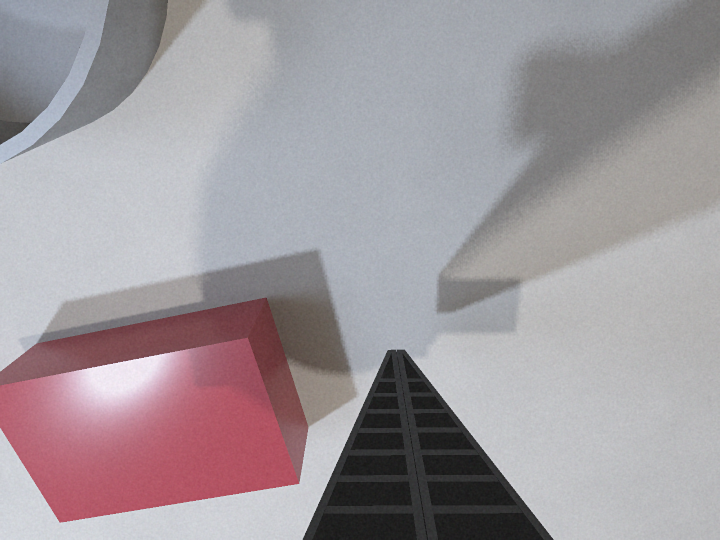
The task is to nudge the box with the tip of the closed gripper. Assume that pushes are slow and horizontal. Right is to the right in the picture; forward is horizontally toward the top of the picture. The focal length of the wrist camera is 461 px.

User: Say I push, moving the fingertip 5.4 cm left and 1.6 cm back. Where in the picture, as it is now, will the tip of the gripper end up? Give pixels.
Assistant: [243, 406]

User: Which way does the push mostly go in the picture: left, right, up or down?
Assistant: left

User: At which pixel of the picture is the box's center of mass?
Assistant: [162, 410]

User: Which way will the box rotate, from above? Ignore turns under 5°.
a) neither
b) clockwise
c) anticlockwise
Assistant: a

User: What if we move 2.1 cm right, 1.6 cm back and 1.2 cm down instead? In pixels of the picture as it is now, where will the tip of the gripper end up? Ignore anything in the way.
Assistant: [447, 387]

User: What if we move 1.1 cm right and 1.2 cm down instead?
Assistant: [424, 350]
